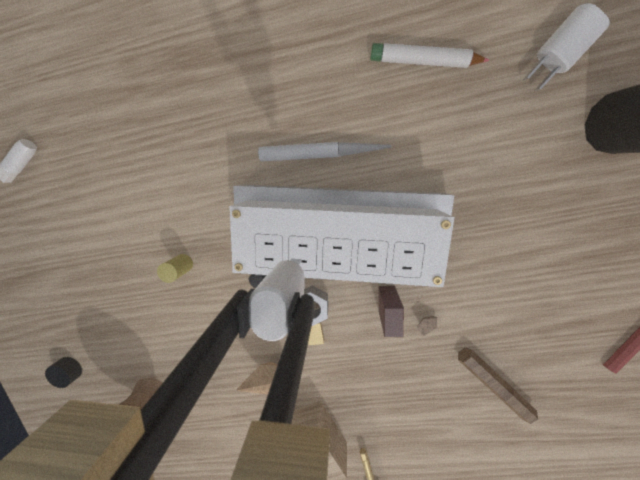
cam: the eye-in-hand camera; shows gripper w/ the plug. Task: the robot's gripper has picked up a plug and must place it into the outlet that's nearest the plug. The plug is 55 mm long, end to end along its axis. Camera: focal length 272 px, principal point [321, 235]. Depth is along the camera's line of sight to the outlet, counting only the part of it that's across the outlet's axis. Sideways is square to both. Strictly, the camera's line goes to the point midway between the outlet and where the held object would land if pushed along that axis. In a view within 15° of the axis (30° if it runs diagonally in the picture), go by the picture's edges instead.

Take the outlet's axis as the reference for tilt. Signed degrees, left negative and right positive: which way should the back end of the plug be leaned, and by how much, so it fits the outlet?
+2°

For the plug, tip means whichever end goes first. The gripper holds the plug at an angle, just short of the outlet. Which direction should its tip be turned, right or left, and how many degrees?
Left, 2 degrees

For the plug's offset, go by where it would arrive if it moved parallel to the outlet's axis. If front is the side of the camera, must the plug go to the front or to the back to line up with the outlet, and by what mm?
To the back, 3.5 mm.

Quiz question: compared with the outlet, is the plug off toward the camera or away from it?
Toward it

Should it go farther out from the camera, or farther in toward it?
Farther out from the camera, 3.5 mm.
